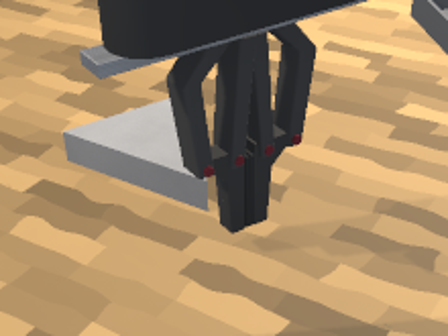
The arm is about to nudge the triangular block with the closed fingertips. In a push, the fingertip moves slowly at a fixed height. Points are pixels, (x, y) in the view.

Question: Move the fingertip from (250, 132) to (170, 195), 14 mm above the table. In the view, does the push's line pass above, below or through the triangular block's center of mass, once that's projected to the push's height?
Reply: Below it

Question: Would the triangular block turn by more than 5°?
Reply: Yes
